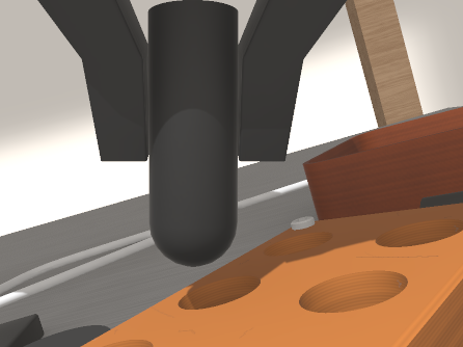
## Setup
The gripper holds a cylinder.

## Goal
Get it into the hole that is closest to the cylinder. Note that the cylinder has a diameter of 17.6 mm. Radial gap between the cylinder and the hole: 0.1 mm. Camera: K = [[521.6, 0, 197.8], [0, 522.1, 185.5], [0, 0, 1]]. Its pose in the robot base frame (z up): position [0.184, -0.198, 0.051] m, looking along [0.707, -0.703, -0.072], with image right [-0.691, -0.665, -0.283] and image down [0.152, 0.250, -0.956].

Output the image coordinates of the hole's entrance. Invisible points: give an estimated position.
(219, 291)
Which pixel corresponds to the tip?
(193, 264)
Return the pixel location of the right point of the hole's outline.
(260, 279)
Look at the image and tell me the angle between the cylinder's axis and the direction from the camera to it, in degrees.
78.2°
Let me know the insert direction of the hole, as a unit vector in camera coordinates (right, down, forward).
[0.28, 0.96, 0.07]
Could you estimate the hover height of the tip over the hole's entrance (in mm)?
7.6 mm
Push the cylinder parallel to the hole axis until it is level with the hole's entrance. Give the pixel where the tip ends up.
(204, 300)
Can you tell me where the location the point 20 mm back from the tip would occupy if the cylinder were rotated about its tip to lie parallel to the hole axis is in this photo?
(164, 169)
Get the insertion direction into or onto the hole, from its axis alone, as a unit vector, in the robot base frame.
[0.00, 0.00, -1.00]
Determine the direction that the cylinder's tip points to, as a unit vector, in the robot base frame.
[0.19, 0.21, -0.96]
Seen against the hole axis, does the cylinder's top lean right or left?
right
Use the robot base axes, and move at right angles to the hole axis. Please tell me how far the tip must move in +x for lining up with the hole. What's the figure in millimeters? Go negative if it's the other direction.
-0.3
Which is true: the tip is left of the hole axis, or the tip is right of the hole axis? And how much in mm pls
left, 3.5 mm
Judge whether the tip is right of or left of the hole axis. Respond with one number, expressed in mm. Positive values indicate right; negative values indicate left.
-3.5
